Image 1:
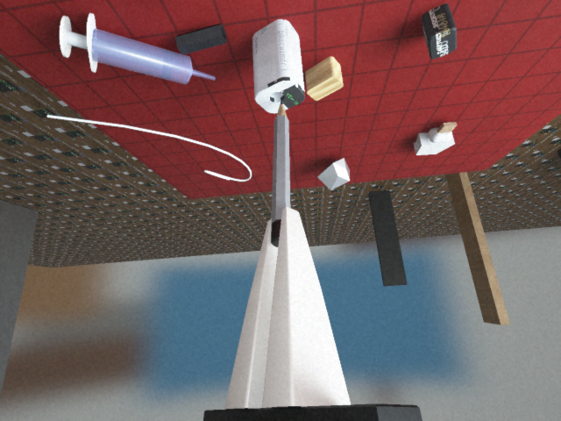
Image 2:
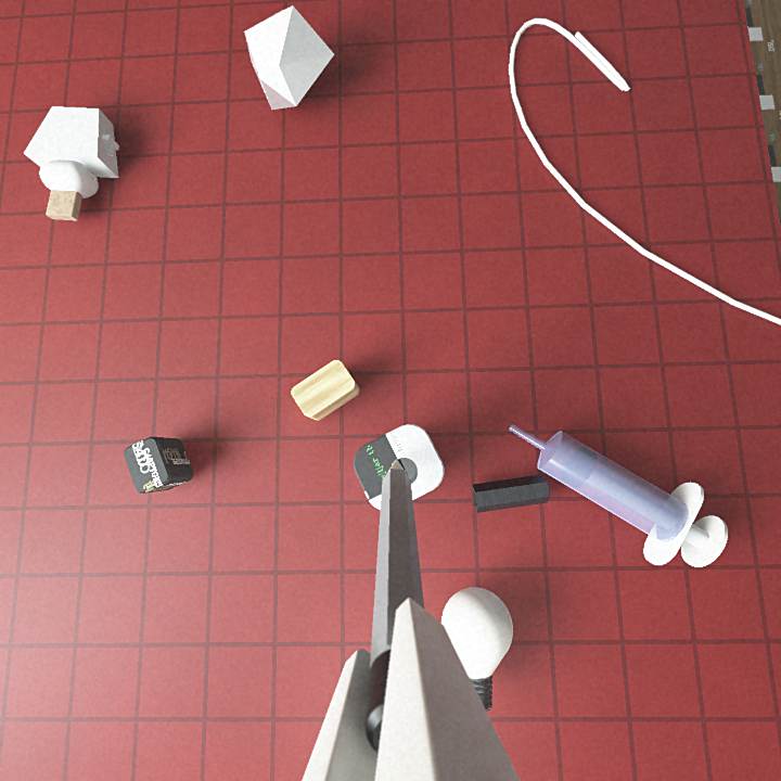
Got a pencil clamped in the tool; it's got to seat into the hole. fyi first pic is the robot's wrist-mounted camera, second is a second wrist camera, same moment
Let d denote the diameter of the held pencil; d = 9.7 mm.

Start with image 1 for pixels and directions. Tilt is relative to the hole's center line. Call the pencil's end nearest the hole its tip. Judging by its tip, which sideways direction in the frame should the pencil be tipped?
Left

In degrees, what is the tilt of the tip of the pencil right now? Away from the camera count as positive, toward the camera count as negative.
+18.1°

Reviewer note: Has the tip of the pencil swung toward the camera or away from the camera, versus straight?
The tip has swung 18.1° away from the camera.

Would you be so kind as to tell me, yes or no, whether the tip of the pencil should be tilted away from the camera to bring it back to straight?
No

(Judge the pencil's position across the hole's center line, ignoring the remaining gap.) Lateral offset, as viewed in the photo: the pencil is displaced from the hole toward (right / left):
Right

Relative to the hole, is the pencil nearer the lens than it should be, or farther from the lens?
Farther

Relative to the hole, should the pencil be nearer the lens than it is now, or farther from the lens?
Nearer
